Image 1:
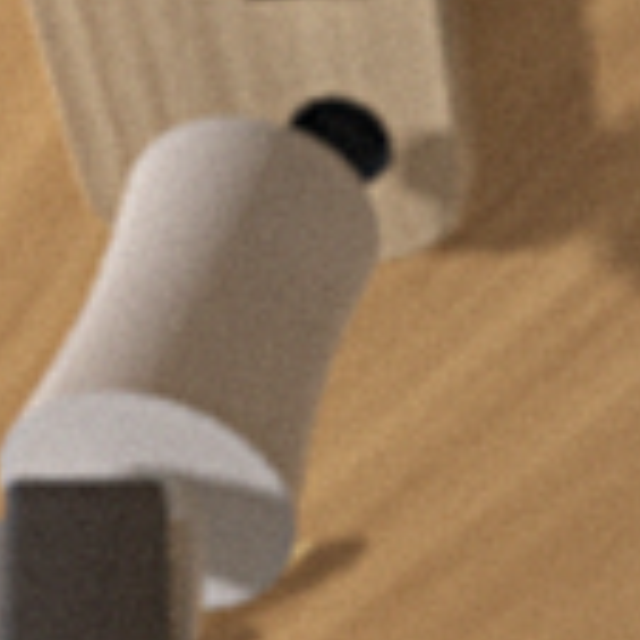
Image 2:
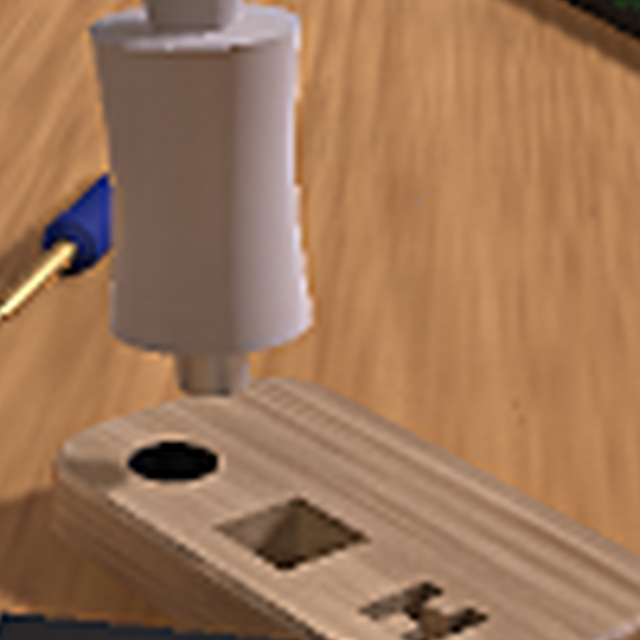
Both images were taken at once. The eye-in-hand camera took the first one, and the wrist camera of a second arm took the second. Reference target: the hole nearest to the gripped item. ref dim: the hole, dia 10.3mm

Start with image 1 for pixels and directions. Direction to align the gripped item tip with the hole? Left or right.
right
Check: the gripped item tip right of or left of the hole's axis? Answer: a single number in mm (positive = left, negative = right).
4.8
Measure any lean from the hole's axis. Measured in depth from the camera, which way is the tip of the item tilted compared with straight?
Toward the camera
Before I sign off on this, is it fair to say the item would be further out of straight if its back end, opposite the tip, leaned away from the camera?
Yes
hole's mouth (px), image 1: [339, 143]
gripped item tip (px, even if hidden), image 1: [272, 174]
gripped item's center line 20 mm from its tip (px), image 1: [220, 309]
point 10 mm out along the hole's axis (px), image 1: [318, 196]
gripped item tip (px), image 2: [212, 384]
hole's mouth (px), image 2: [173, 461]
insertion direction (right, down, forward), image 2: [0.05, 0.83, 0.56]
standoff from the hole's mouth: 10.0 mm
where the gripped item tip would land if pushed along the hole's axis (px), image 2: [212, 460]
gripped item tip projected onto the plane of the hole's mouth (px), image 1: [295, 123]
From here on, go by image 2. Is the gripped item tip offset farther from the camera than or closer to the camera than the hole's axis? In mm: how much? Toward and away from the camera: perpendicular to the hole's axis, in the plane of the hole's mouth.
0.5 mm farther
